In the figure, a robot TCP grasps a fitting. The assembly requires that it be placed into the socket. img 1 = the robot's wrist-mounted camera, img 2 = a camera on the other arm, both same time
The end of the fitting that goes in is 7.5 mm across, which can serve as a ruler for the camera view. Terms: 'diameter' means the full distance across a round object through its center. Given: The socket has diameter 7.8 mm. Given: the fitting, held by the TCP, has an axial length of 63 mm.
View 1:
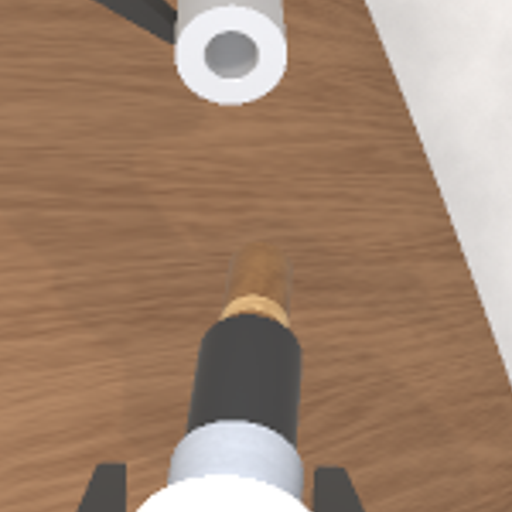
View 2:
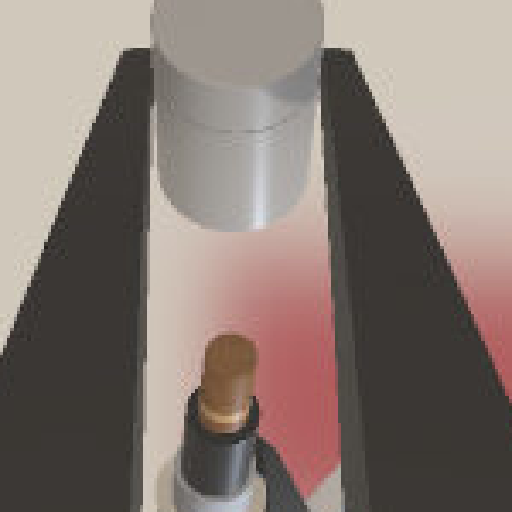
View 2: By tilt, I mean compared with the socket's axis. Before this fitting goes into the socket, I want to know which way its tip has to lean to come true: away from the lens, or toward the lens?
Toward the lens
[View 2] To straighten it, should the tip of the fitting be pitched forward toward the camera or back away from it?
The tip should be pitched forward toward the camera.
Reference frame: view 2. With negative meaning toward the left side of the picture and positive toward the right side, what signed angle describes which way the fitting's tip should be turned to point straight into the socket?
-3.1°
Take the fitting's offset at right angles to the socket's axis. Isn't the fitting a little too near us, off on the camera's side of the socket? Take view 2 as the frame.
No
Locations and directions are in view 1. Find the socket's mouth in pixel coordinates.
(231, 55)
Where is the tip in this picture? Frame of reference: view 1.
(260, 267)
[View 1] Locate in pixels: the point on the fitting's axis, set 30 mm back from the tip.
(241, 433)
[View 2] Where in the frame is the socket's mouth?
(233, 167)
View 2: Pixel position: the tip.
(231, 354)
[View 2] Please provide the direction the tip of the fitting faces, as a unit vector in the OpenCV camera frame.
[0.06, -0.62, -0.78]
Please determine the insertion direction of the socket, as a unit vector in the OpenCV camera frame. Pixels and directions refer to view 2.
[0.00, -0.56, -0.83]
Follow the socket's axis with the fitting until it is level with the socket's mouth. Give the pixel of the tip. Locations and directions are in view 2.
(239, 143)
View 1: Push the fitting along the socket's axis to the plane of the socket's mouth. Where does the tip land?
(249, 65)
